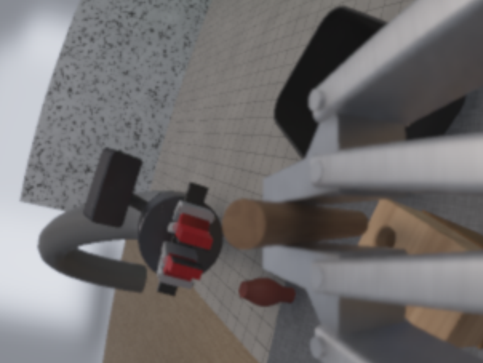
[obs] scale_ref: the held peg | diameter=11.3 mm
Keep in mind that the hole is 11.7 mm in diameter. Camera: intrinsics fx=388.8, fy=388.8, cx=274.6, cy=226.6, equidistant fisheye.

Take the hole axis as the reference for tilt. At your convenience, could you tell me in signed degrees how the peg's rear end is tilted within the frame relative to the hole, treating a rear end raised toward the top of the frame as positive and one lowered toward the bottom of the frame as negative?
-5°
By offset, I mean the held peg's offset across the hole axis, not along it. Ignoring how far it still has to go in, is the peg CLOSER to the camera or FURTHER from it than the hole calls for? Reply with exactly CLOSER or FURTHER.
FURTHER
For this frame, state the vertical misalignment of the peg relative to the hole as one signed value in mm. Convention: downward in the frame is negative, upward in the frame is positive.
+3.4 mm
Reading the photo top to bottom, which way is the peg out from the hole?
Toward the top
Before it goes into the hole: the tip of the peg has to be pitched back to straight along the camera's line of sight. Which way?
Toward the lens
